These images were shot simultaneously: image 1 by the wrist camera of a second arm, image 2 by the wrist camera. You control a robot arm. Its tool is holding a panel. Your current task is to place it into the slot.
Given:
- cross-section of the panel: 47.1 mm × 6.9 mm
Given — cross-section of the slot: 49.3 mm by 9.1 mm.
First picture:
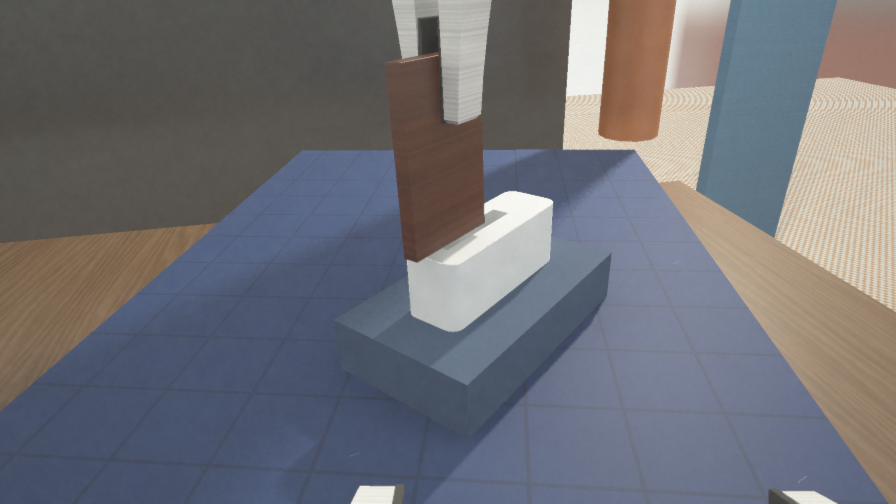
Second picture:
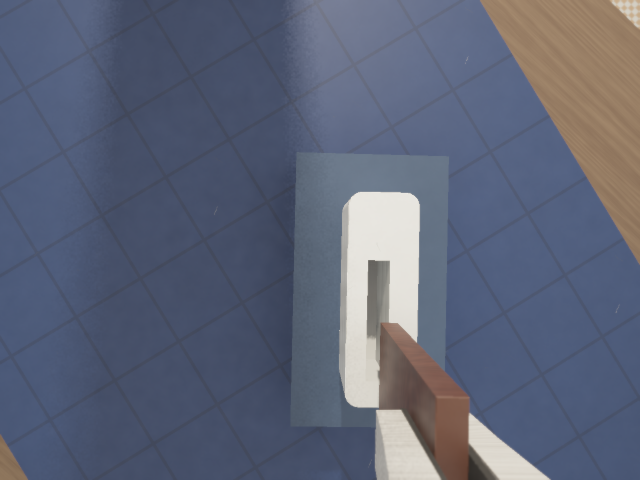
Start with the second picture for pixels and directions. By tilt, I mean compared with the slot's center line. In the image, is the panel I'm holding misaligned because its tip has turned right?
Yes
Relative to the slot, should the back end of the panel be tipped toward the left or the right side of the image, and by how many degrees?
Toward the right side, 1.6 degrees
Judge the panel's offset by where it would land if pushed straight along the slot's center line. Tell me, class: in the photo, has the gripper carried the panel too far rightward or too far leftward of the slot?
It has carried it too far rightward.
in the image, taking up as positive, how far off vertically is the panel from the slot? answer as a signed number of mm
-23.5 mm
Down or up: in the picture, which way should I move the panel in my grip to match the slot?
up
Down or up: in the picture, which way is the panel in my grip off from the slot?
down
